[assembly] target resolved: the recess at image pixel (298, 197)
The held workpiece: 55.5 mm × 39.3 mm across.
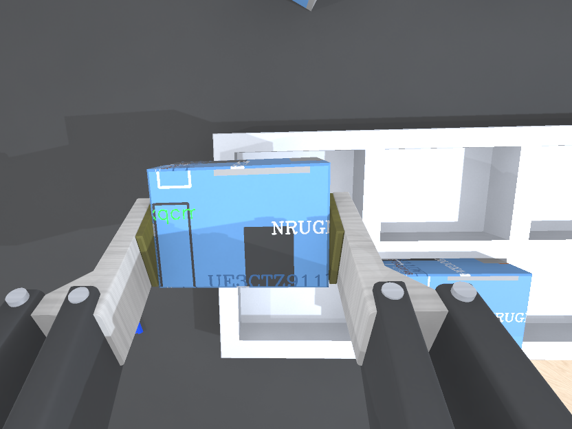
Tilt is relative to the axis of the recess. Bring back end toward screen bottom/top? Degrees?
Toward screen top, 3°
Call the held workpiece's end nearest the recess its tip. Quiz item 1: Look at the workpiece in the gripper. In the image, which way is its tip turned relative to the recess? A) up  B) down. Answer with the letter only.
A
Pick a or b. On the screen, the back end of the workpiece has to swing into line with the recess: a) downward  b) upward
b
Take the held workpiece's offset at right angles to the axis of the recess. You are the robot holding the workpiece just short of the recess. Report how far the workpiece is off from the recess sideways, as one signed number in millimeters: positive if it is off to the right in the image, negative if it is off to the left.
-22.8 mm
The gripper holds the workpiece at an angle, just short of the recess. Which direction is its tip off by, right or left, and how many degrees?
Right, 2 degrees
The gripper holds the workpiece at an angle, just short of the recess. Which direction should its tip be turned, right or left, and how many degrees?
Left, 2 degrees
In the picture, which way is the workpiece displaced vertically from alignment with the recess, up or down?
Down
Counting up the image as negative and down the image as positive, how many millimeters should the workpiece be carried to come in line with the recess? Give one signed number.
-2.2 mm
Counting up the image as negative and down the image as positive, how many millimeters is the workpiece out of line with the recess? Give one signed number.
+2.2 mm
